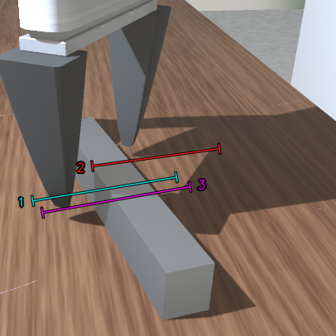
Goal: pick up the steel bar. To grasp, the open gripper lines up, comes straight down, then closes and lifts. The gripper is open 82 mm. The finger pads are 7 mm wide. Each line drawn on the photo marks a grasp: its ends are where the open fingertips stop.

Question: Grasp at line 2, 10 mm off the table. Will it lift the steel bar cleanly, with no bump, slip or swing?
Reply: No
